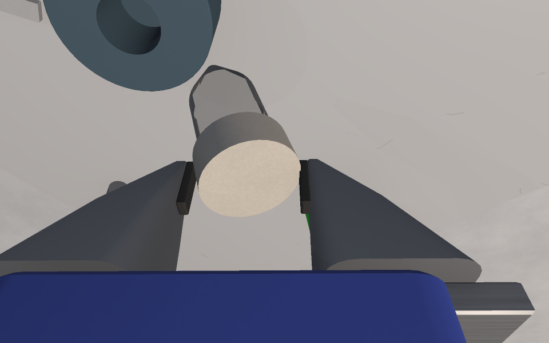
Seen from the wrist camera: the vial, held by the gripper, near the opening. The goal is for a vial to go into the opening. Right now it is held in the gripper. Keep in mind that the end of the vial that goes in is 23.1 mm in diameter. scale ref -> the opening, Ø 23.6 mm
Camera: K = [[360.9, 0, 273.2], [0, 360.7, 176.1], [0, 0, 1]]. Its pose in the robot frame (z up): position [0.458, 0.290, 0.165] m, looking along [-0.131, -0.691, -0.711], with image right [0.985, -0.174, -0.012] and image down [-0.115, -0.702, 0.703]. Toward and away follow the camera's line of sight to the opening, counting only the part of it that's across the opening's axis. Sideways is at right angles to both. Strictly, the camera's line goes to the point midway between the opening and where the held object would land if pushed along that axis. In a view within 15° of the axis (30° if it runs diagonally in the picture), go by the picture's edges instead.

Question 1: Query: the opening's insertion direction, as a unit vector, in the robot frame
[0.00, 0.00, -1.00]
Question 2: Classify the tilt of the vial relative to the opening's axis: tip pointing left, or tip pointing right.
left
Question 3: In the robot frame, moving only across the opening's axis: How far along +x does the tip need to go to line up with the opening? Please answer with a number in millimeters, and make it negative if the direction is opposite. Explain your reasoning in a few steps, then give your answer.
Move right ≈ -33.8 mm, along [0.73, -0.68, 0.00]
Move to the far side ≈ 6.4 mm, along [-0.68, -0.73, 0.00]
x: -33.8 × 0.73 + 6.4 × -0.68 = -29.0 mm
Answer: -29.0
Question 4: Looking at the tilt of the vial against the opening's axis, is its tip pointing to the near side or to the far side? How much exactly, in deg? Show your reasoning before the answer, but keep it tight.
Tip at (213, 71)
50 mm back along its center line: (242, 154)
If it were straight, that would be at (190, 159)
The difference has a component of 21.8 px to the near side
At about 2.71 px/mm, that's 21.8 / 2.71 = 8.0 mm
Its back end leans asin(8.0 / 50) = 9° that way, so its tip points to the far side
Answer: 9° to the far side
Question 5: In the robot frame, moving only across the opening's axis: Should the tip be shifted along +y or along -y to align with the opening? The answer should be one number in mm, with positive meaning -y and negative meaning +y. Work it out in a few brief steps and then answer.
Move right ≈ -33.8 mm, along [0.73, -0.68, 0.00]
Move to the far side ≈ 6.4 mm, along [-0.68, -0.73, 0.00]
y: -33.8 × -0.68 + 6.4 × -0.73 = 18.3 mm
Answer: -18.3
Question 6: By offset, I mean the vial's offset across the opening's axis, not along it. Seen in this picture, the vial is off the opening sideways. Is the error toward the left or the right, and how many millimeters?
Toward the right, 33.8 mm
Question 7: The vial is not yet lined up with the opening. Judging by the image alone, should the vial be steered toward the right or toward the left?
Toward the left
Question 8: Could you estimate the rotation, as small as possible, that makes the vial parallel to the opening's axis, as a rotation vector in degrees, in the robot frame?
[-3, -17, 0]
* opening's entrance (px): (129, 25)
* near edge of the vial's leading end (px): (216, 65)
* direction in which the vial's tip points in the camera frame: [-0.28, -0.67, 0.69]
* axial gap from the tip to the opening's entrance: 10.9 mm
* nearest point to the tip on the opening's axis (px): (120, 37)
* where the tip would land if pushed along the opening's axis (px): (217, 58)
